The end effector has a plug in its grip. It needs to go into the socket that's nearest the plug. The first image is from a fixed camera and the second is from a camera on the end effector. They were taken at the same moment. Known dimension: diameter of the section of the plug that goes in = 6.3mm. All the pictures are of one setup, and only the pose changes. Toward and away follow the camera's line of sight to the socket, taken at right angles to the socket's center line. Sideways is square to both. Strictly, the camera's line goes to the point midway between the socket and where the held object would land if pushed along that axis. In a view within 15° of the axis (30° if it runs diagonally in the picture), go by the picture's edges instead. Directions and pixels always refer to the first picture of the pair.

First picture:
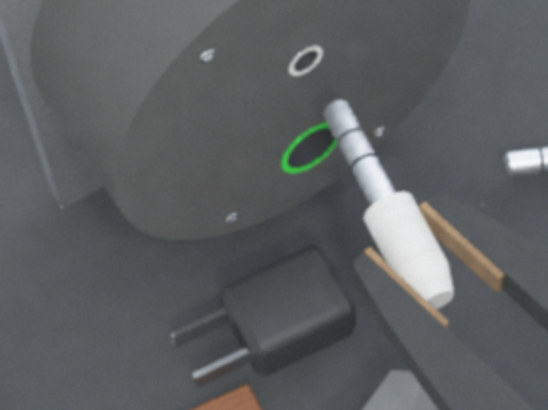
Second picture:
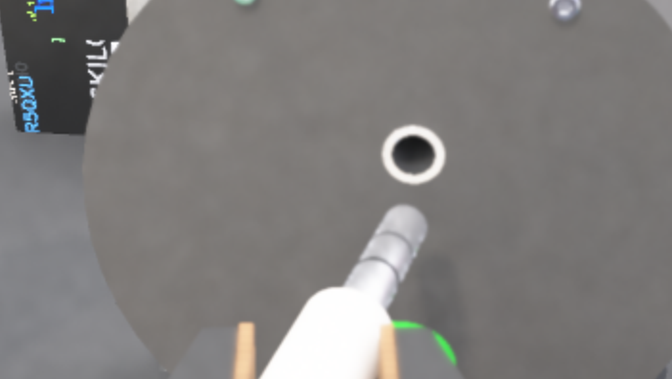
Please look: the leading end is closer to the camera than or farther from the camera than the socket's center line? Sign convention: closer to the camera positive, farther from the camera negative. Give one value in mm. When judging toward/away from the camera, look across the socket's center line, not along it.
-5.4

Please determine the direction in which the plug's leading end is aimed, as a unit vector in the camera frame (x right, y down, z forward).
[-0.40, -0.80, 0.45]

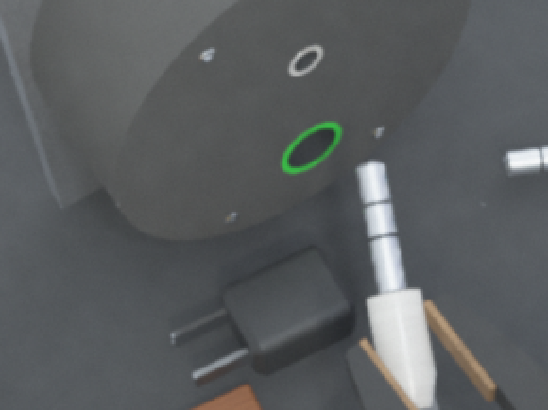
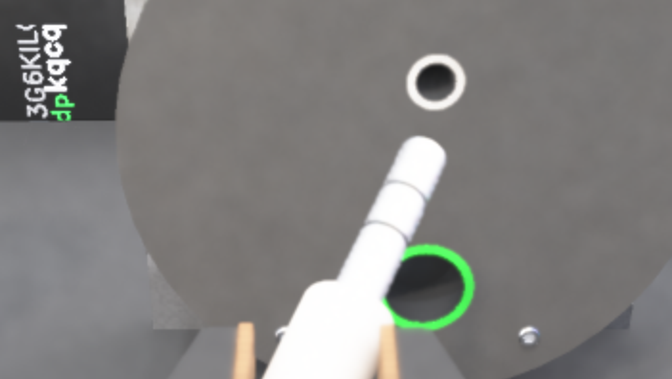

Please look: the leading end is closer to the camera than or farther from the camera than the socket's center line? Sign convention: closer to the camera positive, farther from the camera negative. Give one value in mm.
4.0

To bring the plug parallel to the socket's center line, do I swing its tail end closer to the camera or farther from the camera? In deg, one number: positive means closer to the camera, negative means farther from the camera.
14

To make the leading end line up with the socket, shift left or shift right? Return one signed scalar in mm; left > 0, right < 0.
-3.2

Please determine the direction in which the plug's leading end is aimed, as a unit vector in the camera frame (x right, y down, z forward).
[-0.17, -0.98, 0.14]

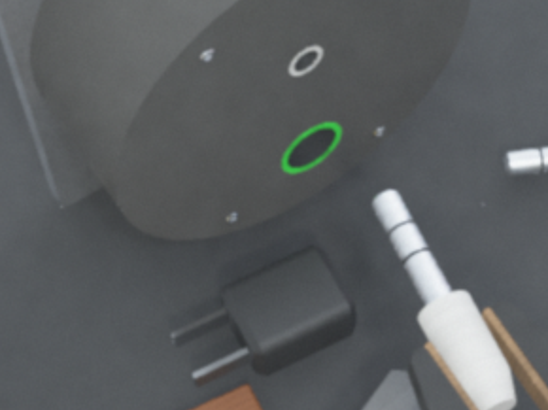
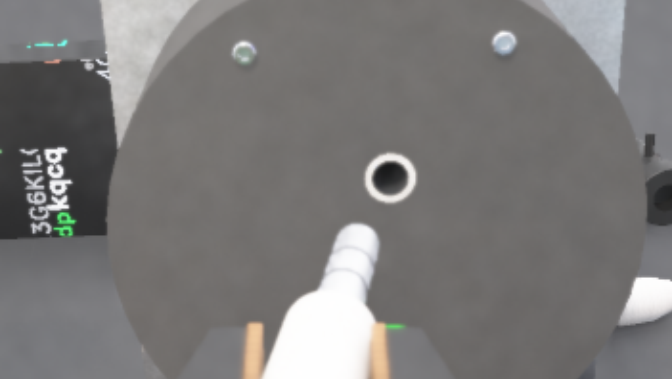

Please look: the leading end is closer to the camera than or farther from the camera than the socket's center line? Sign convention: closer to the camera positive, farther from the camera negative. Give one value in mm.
8.0

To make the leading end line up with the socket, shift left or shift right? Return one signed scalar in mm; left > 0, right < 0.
-5.3

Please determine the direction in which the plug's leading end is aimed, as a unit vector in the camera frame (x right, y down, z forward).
[-0.40, -0.79, 0.46]
